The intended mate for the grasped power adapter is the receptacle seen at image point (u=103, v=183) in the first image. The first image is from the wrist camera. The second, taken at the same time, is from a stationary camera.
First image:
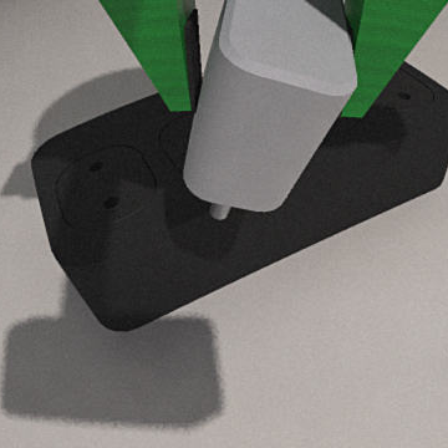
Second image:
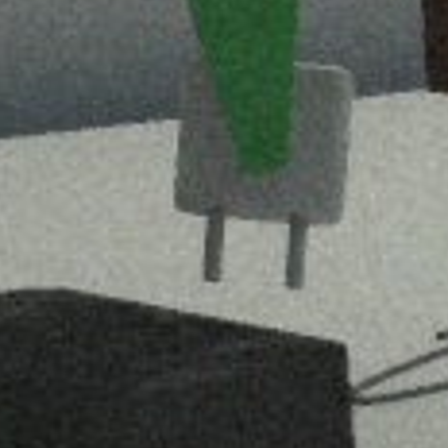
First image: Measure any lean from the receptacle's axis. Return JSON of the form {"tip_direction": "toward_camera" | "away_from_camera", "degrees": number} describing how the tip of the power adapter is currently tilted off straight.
{"tip_direction": "away_from_camera", "degrees": 17}

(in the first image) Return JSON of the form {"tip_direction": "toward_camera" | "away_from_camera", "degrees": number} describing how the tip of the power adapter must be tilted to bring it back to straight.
{"tip_direction": "toward_camera", "degrees": 17}

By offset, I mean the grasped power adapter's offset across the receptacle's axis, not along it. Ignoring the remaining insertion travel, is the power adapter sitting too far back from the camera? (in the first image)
No.

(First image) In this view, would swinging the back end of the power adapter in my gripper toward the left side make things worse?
No

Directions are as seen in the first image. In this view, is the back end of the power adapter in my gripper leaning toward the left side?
No

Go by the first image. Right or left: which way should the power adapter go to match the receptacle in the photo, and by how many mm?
Left, 30.6 mm

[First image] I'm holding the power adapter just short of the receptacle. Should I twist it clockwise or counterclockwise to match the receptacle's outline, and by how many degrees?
Counterclockwise, 30 degrees.

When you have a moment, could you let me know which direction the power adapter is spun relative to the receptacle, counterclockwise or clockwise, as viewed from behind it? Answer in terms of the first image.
Clockwise

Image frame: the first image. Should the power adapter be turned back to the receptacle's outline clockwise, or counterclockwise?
counterclockwise
